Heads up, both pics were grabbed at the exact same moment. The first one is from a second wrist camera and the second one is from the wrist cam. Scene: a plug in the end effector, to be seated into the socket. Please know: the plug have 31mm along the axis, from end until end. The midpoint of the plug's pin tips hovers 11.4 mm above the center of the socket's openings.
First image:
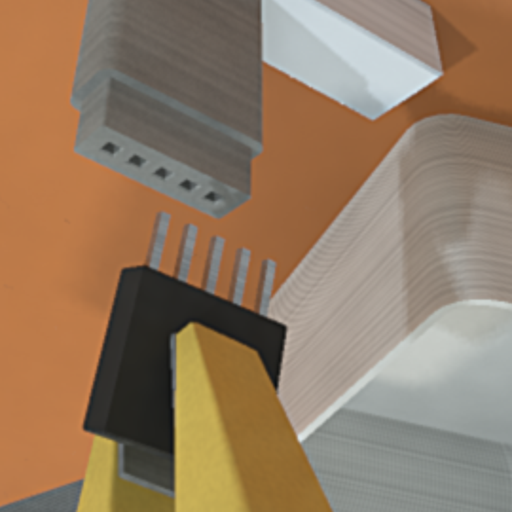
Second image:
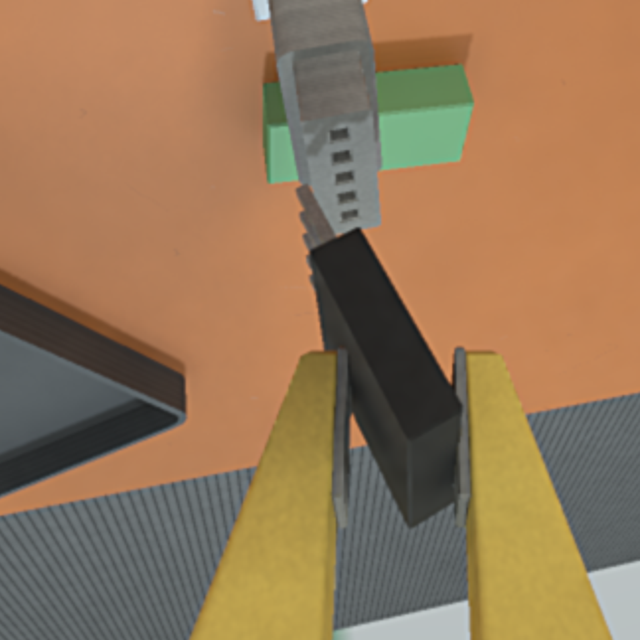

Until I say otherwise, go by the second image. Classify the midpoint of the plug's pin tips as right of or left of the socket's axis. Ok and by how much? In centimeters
left, 0.58 cm

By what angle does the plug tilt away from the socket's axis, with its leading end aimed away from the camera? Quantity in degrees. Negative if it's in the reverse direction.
1

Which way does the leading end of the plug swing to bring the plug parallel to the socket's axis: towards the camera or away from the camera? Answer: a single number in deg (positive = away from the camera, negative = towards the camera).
-1

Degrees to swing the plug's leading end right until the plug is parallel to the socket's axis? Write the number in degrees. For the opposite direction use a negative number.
17

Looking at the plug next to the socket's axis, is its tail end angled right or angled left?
right

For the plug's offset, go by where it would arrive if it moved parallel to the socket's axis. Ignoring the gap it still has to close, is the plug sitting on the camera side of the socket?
Yes

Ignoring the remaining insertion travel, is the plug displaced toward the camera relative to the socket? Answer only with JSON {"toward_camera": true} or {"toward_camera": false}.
{"toward_camera": true}
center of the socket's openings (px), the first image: [163, 174]
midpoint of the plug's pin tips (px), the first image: [217, 238]
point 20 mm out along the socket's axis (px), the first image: [153, 287]
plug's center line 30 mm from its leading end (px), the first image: [175, 450]
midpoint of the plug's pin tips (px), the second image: [308, 235]
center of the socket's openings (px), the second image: [344, 178]
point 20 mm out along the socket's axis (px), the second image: [370, 317]
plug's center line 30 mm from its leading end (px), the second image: [429, 464]
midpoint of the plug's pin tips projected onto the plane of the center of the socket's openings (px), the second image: [296, 157]
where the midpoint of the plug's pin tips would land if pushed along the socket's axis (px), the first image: [219, 175]

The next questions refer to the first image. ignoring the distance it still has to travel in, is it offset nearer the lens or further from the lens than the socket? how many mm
nearer the lens, 0.9 mm

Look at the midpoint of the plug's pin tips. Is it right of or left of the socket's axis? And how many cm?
right, 0.91 cm
